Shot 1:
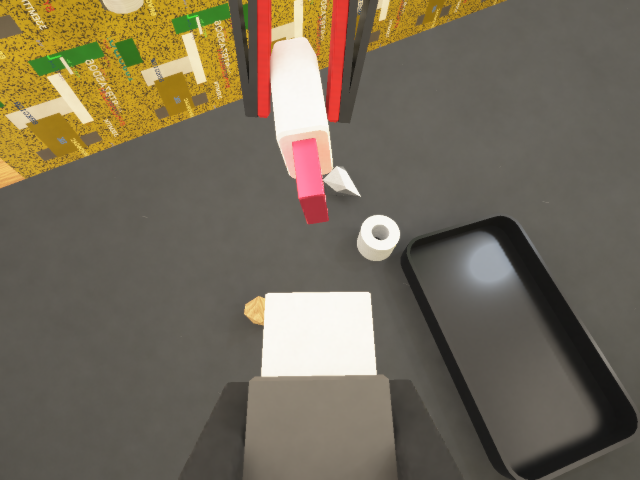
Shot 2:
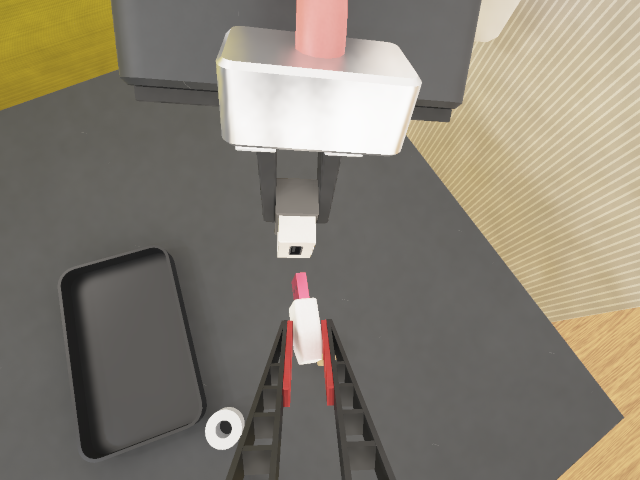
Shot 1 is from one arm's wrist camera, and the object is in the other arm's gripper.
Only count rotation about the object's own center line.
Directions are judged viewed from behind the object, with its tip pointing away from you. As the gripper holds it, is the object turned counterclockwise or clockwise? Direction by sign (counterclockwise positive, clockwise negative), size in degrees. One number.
-11.5
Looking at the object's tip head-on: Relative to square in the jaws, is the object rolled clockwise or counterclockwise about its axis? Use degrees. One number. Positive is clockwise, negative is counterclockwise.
-11.5
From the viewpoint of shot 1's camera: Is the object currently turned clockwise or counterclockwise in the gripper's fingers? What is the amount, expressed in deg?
counterclockwise, 11.5°
